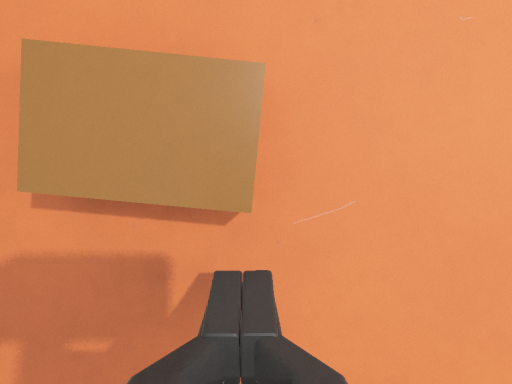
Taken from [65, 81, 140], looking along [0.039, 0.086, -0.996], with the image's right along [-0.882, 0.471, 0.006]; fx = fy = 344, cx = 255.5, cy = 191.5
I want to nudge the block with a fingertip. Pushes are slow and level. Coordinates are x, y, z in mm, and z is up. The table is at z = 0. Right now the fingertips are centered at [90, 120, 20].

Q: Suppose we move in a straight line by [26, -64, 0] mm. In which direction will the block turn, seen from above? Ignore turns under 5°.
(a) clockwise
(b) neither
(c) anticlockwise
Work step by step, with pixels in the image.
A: The push goes from [243, 291] to [87, 167].
In the image, it goes mostly left.
The center of mass is at [152, 131]. Projected to the push's height, it's at [147, 130].
The push's line passes below the center of mass.
Pushing left, below the center of mass, turns it clockwise.
Answer: a

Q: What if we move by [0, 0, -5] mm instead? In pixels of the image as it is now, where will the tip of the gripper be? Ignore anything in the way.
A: [243, 286]
